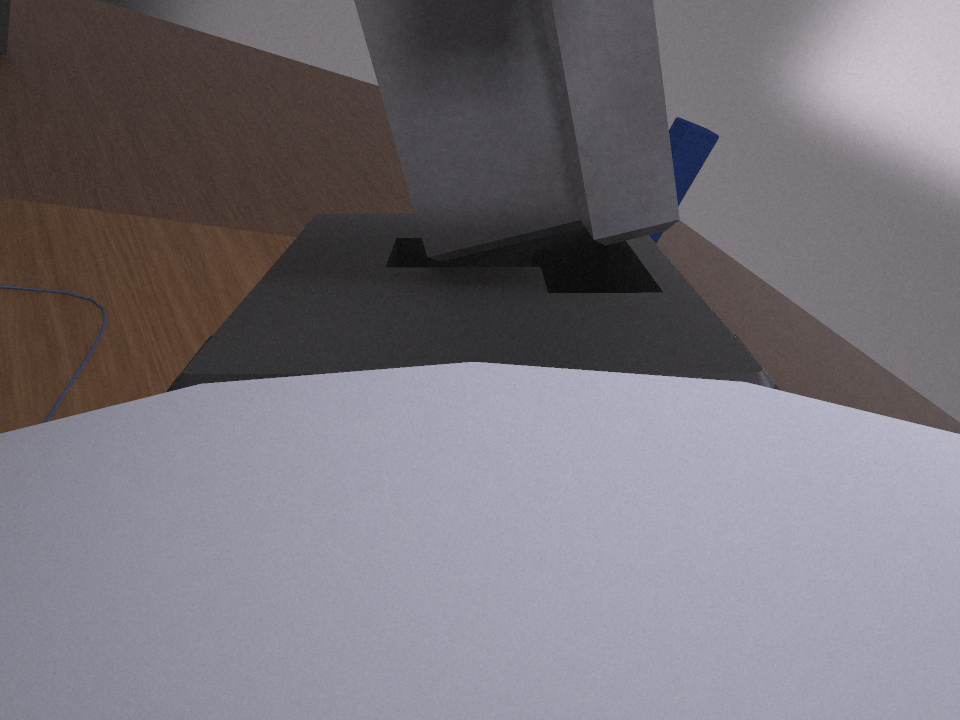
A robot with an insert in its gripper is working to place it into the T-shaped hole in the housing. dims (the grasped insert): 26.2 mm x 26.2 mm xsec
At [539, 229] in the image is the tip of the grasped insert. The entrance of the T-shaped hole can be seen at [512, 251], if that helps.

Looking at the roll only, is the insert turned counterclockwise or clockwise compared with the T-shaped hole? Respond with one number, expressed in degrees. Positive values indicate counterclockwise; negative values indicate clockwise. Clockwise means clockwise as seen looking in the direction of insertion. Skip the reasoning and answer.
0.6

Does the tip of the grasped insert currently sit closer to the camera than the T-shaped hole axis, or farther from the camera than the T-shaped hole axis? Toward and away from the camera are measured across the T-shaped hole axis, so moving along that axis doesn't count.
closer

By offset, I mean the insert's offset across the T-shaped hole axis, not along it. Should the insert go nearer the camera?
No

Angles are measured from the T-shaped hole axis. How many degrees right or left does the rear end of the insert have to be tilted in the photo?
13.8° right.

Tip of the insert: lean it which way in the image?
Left
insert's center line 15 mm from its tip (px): [511, 98]
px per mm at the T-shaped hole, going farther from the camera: 2.4
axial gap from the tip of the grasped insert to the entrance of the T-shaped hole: 3 mm
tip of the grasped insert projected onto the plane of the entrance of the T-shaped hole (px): [538, 254]
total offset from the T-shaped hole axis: 3 mm
